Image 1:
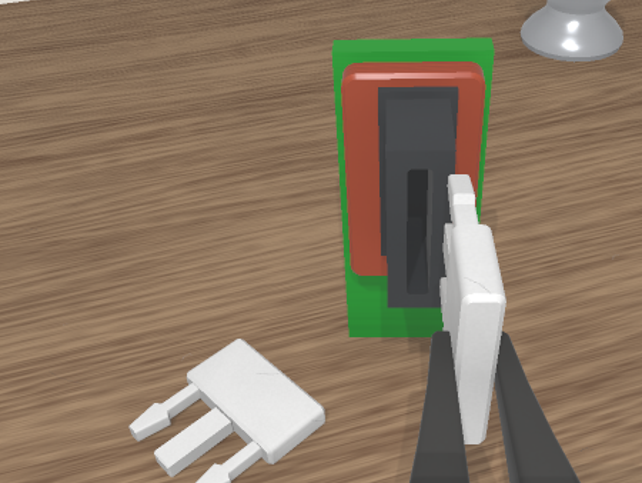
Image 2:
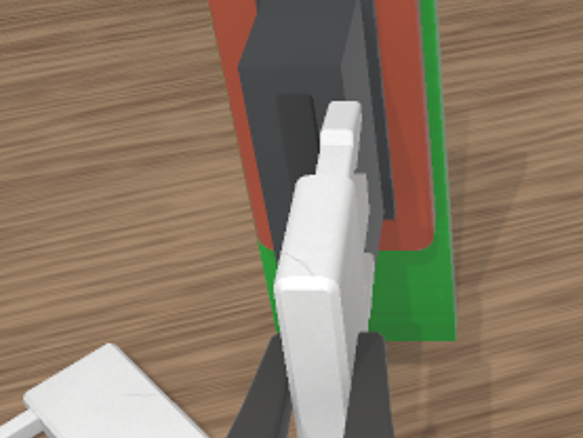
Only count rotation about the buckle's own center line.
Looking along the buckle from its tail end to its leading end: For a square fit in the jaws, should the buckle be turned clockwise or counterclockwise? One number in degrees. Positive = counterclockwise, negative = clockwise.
0.0
